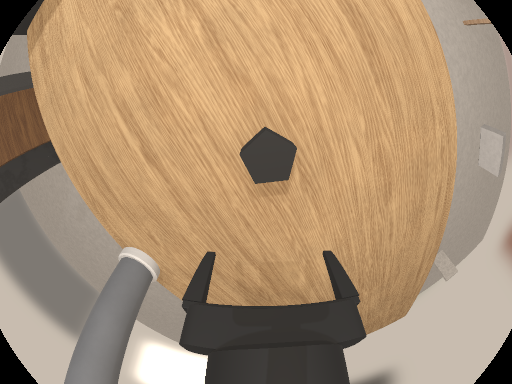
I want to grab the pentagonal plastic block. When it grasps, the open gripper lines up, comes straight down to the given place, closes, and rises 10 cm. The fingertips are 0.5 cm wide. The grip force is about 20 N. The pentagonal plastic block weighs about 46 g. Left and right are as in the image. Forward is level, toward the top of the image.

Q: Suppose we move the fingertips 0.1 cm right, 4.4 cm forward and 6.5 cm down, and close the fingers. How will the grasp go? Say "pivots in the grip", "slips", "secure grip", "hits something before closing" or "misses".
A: secure grip
